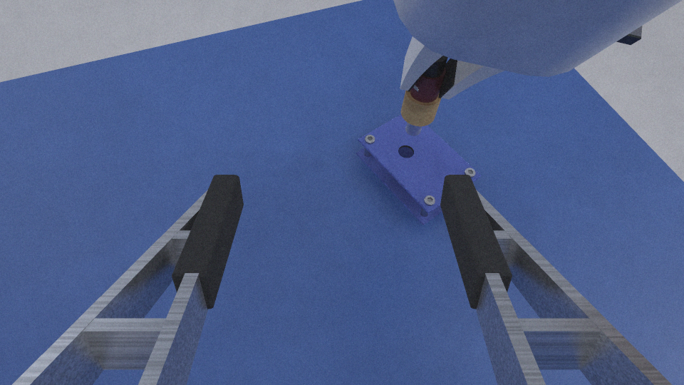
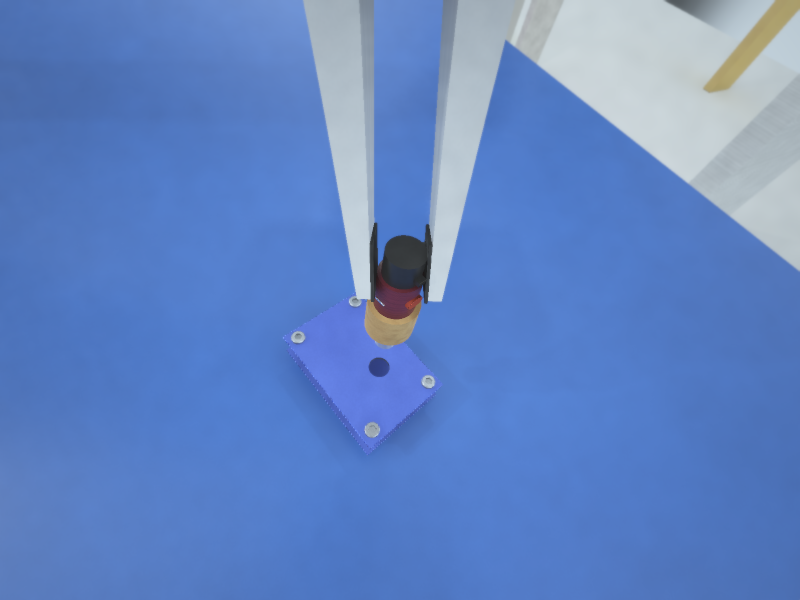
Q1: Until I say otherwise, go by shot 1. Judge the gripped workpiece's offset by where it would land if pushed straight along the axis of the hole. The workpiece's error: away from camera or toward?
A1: Toward the camera.

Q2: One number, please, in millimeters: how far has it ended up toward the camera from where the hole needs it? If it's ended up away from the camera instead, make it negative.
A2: +3 mm

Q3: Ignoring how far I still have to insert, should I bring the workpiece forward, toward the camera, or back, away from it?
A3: I should bring it back.
